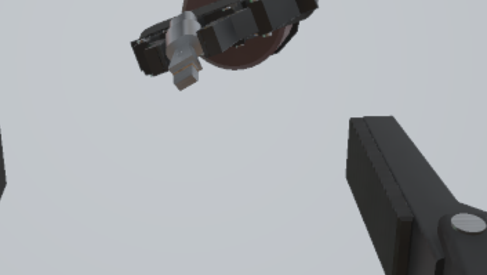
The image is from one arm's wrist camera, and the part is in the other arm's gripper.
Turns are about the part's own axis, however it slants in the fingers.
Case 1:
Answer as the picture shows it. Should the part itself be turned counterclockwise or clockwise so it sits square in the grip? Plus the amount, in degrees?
8 deg clockwise
